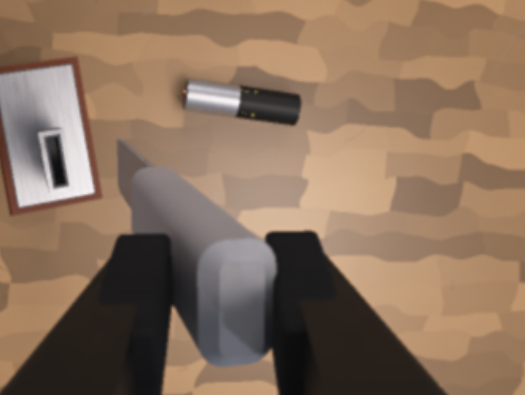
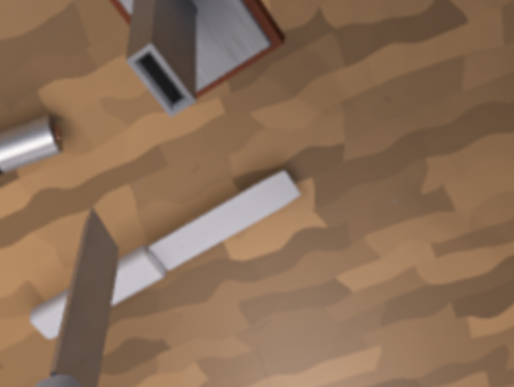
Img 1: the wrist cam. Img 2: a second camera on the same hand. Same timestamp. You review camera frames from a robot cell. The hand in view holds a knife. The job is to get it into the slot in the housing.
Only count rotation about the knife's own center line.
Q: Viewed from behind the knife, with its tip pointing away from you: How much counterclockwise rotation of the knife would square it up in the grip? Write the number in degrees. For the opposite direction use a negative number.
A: 1

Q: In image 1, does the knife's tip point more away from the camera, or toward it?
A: away
